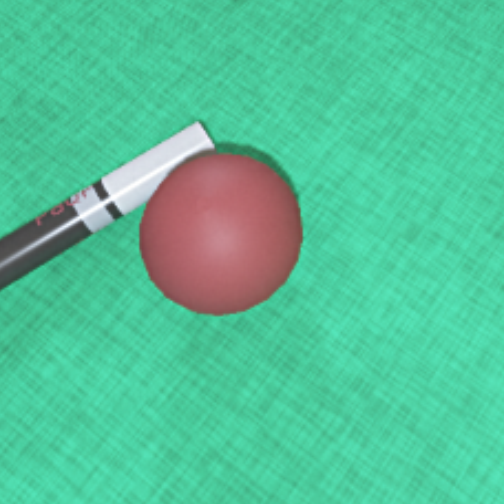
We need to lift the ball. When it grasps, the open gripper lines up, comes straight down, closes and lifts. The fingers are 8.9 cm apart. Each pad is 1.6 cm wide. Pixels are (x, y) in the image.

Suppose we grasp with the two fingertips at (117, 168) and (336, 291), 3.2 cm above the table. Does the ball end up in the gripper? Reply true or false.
true
